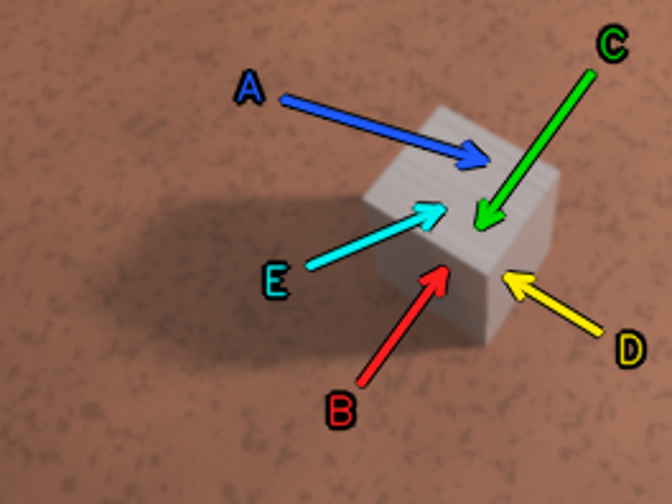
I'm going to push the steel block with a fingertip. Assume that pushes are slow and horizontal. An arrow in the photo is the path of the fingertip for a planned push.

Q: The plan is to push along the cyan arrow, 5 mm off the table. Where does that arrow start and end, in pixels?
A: From (309, 265) to (440, 209)

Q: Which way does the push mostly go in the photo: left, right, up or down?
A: right

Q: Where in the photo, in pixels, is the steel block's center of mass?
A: (464, 228)

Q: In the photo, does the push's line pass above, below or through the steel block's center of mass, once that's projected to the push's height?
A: Above it

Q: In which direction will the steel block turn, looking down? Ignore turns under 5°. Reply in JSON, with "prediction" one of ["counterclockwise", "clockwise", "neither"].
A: {"prediction": "clockwise"}
